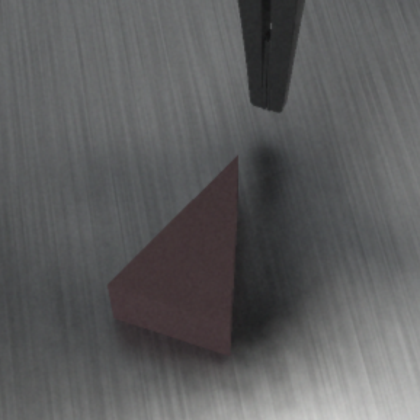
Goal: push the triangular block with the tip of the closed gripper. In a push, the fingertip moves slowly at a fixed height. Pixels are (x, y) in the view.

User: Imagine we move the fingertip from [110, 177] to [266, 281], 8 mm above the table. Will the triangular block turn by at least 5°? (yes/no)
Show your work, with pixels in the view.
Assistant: In the view, it goes mostly right.
The center of mass is at [193, 268].
The push's line passes above the center of mass.
Pushing right, above the center of mass, turns it clockwise.
Answer: yes
